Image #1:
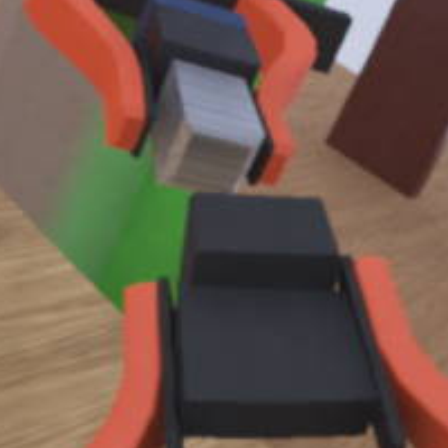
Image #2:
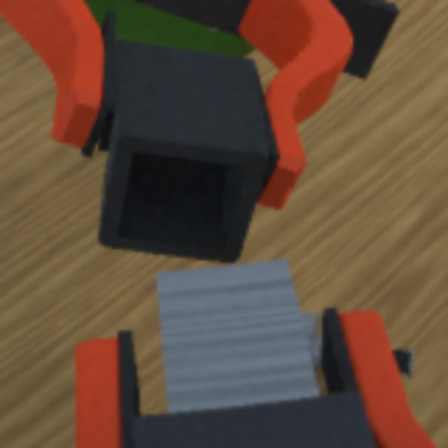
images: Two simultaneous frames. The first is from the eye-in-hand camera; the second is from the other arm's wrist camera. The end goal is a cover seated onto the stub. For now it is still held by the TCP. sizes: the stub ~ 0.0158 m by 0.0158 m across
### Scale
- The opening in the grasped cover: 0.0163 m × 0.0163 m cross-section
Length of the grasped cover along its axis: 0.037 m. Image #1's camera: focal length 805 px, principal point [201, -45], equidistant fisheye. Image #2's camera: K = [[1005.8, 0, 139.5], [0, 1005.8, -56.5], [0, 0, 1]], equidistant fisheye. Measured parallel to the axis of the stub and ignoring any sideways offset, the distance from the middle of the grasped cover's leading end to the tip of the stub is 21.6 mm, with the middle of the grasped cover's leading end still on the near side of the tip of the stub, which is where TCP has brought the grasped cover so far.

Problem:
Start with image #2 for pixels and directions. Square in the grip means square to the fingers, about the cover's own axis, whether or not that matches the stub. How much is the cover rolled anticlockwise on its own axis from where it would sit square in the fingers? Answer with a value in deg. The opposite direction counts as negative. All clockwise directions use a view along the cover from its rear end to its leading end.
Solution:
-11.6

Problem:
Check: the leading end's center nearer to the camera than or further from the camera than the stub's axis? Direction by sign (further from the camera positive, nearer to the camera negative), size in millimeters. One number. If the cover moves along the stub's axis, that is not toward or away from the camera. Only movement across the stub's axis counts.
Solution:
0.8

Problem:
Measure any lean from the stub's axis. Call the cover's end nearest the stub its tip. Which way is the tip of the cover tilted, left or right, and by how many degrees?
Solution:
Left, 4.2 degrees

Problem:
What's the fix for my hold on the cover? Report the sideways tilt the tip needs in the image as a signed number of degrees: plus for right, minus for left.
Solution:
4.2°

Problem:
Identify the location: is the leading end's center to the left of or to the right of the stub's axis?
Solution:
left

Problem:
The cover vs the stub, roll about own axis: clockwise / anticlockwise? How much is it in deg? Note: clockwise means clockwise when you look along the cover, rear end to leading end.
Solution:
13.9° anticlockwise
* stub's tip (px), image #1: [211, 165]
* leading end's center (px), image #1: [248, 247]
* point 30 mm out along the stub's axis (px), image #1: [239, 272]
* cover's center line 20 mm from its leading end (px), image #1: [263, 331]
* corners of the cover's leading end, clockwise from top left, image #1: [189, 190], [325, 196], [300, 297], [175, 292]
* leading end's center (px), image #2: [180, 203]
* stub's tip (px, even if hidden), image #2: [222, 300]
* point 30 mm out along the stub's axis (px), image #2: [200, 160]
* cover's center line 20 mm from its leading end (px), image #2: [180, 124]
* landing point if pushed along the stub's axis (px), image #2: [194, 308]
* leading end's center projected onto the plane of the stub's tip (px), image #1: [227, 173]

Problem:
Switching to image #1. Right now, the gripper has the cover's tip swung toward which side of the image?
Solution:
Right

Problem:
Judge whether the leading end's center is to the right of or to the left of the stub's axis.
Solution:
right

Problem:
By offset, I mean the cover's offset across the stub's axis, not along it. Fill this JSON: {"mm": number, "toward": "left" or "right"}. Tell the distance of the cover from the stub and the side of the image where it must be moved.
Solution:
{"mm": 2.5, "toward": "left"}
